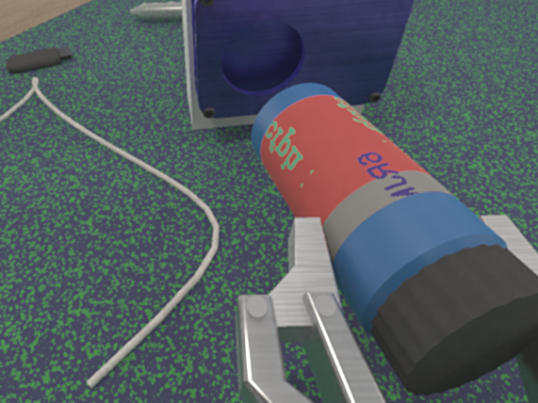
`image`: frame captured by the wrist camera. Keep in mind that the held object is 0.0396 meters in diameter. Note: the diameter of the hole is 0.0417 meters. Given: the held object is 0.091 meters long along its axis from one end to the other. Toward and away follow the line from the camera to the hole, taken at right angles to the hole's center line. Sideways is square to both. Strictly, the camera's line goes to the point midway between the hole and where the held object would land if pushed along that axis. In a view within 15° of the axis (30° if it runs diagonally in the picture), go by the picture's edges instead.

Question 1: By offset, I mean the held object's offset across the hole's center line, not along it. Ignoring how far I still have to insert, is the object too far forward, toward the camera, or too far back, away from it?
It's too far back.

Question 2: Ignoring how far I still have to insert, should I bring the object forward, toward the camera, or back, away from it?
I should bring it forward.

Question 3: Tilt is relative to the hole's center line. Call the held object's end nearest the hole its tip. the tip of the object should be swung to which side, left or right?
right

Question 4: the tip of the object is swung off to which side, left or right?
left

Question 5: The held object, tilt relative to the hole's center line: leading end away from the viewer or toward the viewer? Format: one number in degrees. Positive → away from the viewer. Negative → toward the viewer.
2

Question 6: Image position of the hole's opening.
(263, 60)

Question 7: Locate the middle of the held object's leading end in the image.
(295, 124)

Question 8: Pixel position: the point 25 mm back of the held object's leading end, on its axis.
(326, 161)

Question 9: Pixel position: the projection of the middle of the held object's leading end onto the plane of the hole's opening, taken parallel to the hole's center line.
(268, 69)
